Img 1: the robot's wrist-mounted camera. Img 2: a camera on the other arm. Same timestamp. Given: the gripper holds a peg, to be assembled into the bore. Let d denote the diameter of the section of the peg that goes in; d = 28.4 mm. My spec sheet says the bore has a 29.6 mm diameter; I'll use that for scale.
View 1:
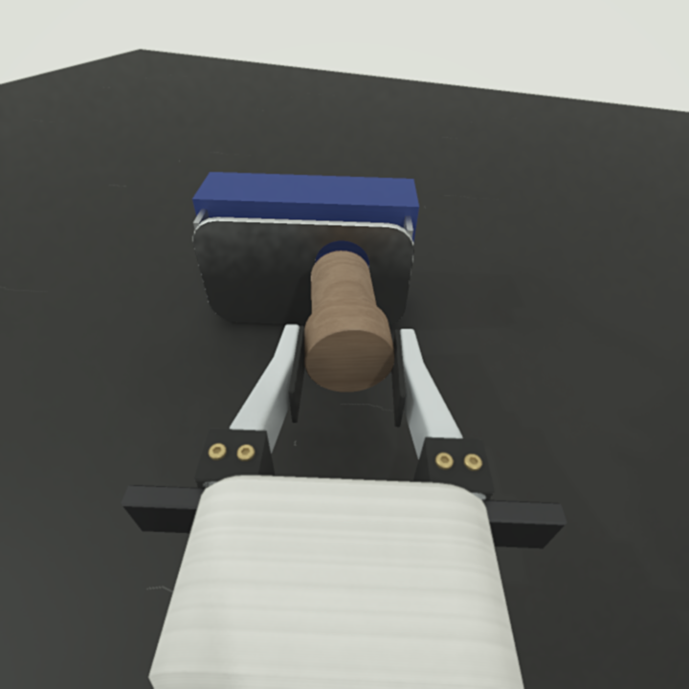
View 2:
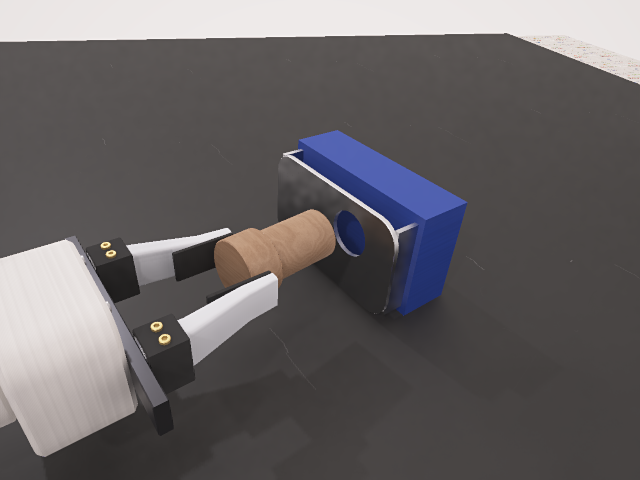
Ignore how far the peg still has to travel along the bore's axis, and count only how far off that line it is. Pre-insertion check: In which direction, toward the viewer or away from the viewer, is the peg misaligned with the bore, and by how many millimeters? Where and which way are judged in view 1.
Toward the viewer, 9 mm
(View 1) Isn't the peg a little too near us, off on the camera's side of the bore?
Yes
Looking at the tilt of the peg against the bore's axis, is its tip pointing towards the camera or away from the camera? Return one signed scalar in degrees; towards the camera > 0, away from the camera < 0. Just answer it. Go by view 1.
-1
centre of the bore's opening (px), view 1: (342,264)
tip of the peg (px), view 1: (340,276)
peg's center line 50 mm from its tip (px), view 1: (348,347)
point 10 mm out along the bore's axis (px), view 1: (341,275)
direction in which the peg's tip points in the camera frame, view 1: [-0.07, -0.68, 0.73]
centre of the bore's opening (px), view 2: (348,233)
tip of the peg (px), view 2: (317,233)
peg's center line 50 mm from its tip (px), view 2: (246,266)
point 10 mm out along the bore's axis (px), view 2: (336,238)
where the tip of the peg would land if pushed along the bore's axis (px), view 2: (350,220)
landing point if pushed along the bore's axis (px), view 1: (342,249)
